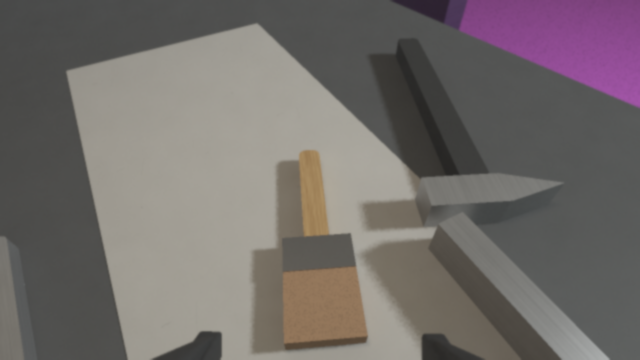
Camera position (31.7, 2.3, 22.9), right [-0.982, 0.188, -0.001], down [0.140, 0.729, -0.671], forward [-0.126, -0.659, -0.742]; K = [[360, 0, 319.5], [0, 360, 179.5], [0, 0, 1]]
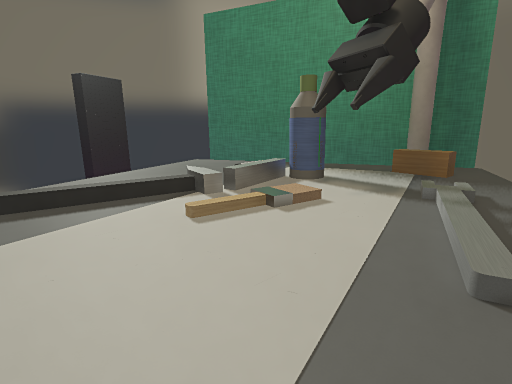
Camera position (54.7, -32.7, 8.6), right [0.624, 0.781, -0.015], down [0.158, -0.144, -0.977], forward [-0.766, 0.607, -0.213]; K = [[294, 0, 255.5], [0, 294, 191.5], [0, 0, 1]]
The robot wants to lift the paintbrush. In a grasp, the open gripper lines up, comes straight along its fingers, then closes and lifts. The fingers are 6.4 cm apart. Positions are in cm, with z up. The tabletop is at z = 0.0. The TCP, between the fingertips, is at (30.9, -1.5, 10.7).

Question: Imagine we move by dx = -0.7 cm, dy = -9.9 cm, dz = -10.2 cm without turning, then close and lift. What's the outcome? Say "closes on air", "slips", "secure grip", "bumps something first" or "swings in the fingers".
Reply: bumps something first

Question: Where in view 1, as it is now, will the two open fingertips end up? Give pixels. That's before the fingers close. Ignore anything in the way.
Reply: (259, 247) and (348, 247)

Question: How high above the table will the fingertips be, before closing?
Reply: 0.5 cm
